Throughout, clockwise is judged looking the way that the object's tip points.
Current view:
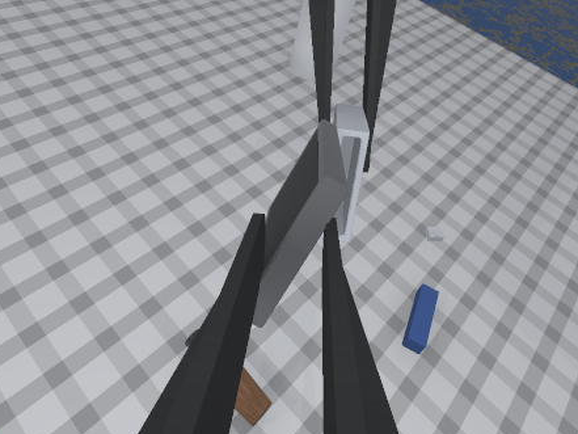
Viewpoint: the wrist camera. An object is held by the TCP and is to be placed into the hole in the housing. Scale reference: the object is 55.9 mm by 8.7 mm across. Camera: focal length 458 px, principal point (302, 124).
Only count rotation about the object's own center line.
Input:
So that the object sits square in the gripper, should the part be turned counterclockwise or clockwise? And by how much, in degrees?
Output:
Counterclockwise, 27°
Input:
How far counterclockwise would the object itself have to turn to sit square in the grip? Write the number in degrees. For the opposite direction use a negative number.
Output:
27
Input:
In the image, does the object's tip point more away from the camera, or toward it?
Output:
Away
